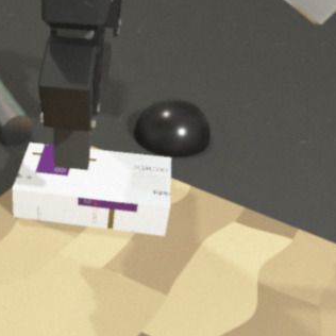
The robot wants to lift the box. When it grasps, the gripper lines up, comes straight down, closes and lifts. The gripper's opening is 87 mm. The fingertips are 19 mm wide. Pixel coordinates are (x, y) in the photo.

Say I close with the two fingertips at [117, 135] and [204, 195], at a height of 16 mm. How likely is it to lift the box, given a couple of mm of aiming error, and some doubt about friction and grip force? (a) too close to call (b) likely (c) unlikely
c
